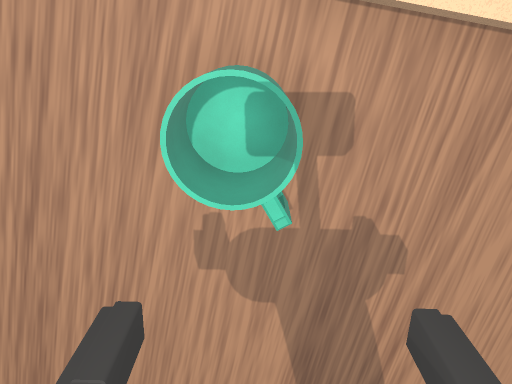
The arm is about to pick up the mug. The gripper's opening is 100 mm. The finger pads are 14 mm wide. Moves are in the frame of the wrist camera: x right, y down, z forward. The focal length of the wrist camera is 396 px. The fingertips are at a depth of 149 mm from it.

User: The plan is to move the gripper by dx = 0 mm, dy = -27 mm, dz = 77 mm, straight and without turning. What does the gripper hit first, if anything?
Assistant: Nothing

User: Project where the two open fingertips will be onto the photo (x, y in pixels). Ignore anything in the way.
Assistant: (182, 229) and (357, 233)

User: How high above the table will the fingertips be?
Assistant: 107 mm
